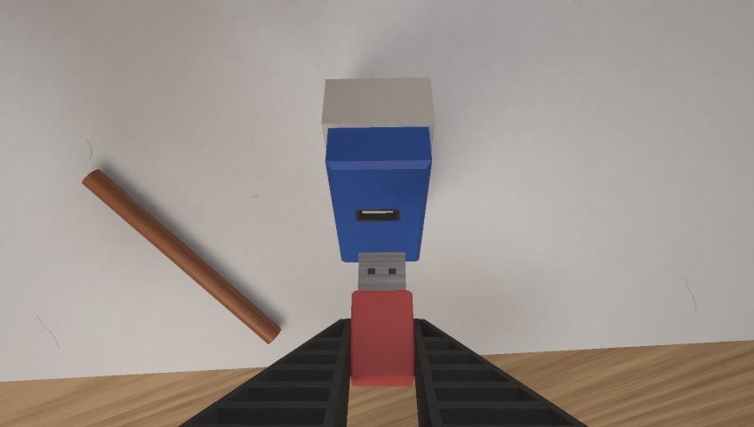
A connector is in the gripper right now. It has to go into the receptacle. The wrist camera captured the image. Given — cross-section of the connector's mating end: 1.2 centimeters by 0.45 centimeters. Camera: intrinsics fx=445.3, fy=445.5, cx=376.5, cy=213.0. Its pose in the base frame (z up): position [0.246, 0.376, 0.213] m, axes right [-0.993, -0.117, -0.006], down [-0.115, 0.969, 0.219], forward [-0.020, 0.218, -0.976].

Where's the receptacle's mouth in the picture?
(377, 215)
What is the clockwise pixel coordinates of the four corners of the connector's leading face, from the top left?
(358, 251), (404, 251), (404, 260), (359, 260)
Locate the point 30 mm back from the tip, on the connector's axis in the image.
(382, 372)
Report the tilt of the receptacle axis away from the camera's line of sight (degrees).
55.5°
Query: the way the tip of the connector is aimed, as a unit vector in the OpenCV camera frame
[0.00, -0.82, 0.57]
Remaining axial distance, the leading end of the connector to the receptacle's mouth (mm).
22 mm
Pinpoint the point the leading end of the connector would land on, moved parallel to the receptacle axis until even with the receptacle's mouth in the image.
(381, 189)
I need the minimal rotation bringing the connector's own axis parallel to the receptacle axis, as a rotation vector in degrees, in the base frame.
[0, 0, 0]
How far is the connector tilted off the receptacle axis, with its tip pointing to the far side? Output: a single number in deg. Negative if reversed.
0.3
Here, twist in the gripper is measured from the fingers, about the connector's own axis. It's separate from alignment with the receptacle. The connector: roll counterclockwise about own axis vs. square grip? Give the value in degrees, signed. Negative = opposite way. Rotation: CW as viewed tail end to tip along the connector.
0.0
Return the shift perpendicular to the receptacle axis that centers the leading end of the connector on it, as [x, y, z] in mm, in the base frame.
[-0.1, 9.8, -8.9]
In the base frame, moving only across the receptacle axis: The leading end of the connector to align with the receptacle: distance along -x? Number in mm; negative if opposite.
0
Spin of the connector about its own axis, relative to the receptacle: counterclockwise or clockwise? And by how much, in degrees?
Clockwise, 0.2°
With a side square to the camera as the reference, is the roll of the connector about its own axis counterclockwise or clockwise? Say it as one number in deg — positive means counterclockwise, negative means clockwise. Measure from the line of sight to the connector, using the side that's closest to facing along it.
0.0
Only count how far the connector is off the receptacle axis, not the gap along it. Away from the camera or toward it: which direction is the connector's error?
Toward the camera.
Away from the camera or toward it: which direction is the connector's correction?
Away from the camera.
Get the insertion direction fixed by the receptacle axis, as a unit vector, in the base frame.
[0.09, -0.67, -0.74]
